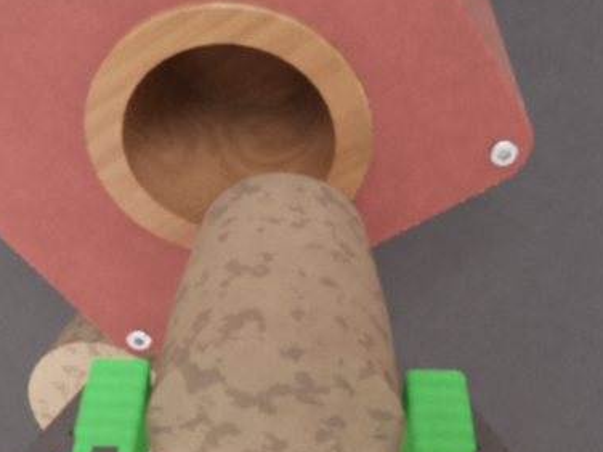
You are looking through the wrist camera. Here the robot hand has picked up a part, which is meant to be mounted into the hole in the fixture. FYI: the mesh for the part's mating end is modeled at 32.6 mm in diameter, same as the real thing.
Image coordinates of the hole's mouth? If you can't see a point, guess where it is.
[228, 143]
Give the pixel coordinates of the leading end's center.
[282, 243]
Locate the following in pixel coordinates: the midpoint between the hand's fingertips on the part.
[276, 394]
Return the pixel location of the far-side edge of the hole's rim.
[224, 230]
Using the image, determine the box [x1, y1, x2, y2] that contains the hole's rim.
[121, 43, 335, 230]
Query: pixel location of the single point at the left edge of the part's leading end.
[199, 237]
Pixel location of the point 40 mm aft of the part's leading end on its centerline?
[275, 423]
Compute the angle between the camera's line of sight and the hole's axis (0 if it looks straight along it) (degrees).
31.5 degrees
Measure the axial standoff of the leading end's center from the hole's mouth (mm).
0 mm
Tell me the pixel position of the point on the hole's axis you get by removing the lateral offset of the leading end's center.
[228, 144]
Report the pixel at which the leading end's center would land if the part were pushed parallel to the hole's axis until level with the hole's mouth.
[282, 243]
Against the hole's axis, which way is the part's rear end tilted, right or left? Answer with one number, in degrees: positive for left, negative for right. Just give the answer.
0.0
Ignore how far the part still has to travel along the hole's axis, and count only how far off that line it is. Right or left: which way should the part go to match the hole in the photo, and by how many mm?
Left, 10 mm
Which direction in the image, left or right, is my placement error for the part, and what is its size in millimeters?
Right, 10 mm
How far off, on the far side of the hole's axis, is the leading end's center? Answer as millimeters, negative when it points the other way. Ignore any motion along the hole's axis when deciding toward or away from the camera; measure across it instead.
18
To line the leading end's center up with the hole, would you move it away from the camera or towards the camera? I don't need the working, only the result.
Towards
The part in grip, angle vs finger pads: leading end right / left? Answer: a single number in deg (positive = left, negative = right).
0.0
